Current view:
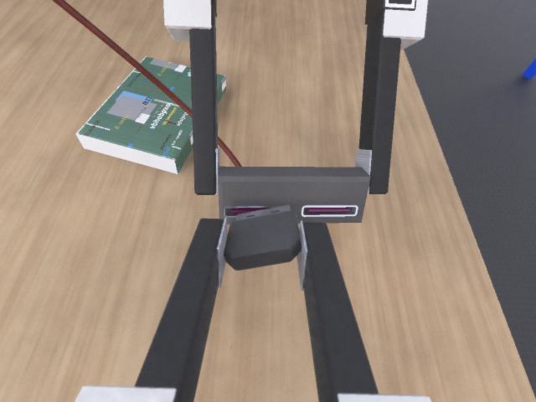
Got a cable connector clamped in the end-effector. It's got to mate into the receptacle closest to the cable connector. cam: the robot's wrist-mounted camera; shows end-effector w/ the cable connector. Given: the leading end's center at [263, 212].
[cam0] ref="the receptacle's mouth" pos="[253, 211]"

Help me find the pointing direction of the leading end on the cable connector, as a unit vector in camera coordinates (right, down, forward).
[0.01, -0.45, 0.89]
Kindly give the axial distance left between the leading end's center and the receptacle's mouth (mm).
1.5 mm
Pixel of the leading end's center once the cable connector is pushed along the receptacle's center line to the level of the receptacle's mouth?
[263, 211]
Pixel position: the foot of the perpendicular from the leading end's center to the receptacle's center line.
[253, 213]
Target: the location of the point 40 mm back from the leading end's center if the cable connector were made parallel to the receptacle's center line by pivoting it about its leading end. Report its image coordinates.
[270, 258]
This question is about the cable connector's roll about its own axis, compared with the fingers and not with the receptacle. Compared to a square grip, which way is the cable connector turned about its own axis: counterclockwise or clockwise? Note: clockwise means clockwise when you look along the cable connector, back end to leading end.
Counterclockwise
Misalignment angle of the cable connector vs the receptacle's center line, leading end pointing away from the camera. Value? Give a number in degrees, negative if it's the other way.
1
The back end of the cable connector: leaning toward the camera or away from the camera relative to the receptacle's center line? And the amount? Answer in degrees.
Toward, 1 degree
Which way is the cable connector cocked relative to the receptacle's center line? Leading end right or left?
Right
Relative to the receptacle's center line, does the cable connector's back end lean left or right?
Left
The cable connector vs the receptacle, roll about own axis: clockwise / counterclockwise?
Counterclockwise
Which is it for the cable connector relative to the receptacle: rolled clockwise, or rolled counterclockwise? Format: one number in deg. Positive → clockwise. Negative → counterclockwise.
-14
